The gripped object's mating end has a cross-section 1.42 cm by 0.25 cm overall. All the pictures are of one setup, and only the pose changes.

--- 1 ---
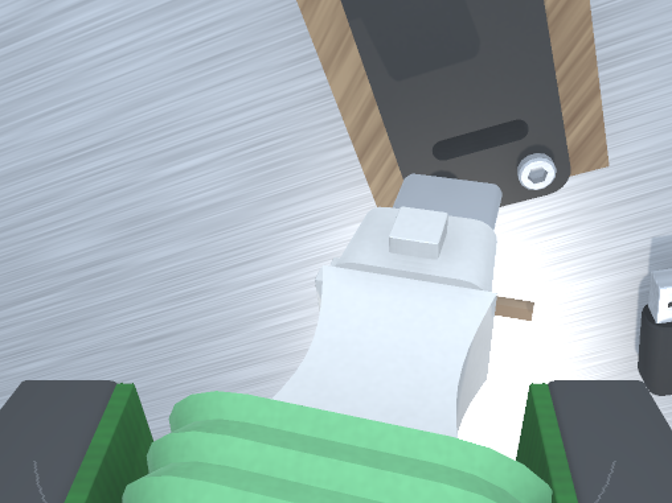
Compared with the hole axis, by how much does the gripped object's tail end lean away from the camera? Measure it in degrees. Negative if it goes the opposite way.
1

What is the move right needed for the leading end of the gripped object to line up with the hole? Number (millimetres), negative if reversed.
5.2

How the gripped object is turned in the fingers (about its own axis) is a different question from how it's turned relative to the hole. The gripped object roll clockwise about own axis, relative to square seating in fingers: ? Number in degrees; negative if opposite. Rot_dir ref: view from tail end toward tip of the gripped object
-2

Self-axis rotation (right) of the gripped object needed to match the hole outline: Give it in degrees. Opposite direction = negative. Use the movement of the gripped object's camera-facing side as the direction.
-16

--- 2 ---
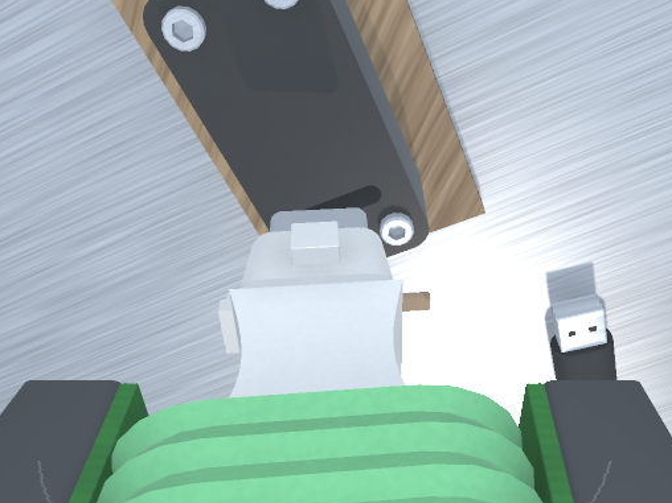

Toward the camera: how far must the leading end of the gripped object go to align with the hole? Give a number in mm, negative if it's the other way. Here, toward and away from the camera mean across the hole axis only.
-6.5

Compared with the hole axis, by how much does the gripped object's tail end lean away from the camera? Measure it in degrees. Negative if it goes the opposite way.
-2

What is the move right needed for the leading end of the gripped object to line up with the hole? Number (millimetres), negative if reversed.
3.2

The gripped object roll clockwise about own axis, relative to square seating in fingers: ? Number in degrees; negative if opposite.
0

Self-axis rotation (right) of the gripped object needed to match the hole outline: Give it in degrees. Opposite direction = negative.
-22
